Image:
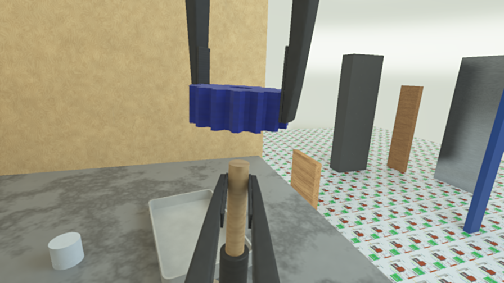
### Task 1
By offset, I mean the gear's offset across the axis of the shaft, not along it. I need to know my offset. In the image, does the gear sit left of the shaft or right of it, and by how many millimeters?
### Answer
Left of it, 1 mm
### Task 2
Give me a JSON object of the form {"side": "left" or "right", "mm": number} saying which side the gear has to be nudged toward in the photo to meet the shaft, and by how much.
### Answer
{"side": "right", "mm": 1}
